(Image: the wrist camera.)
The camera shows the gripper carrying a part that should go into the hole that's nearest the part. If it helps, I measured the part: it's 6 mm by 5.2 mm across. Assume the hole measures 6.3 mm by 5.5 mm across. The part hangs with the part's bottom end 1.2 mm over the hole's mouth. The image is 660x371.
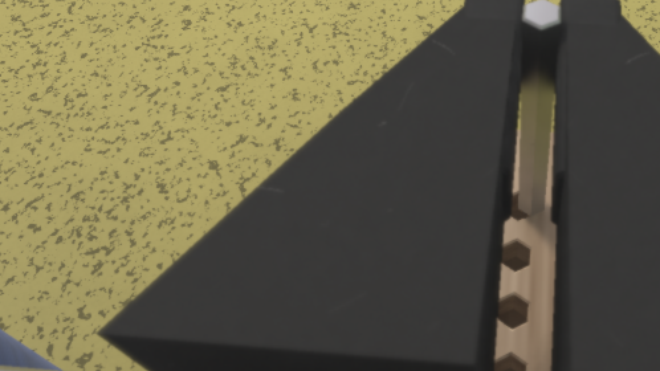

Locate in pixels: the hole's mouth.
(518, 205)

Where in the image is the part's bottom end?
(531, 203)

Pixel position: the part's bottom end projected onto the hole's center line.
(519, 202)

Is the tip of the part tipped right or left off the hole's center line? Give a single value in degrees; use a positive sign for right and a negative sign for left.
1

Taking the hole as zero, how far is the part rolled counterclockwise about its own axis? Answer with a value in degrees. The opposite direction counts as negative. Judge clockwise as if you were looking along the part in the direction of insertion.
-1

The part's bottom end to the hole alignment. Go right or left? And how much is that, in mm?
Left, 3 mm

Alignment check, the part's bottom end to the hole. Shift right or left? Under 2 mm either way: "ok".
Left

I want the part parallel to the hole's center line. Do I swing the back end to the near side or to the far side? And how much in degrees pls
Far side, 1°

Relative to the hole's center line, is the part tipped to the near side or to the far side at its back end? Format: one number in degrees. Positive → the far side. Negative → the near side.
-1
